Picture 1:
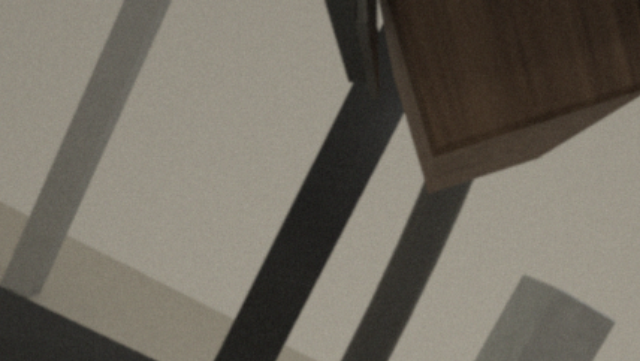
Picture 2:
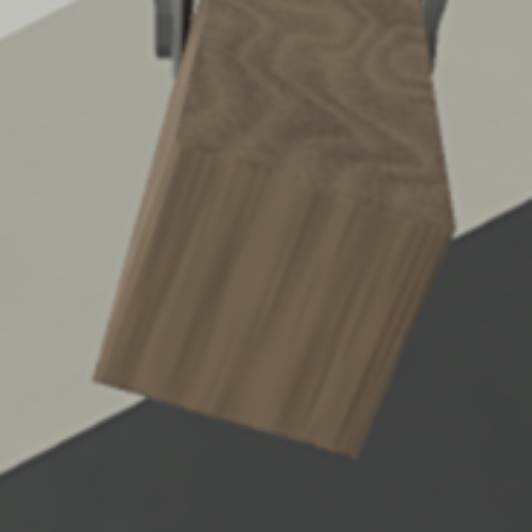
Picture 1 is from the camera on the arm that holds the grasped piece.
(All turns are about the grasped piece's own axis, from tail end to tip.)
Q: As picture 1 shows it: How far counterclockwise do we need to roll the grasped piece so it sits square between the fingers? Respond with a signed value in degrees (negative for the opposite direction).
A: -16
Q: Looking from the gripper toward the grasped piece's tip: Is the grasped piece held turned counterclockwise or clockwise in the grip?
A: counterclockwise
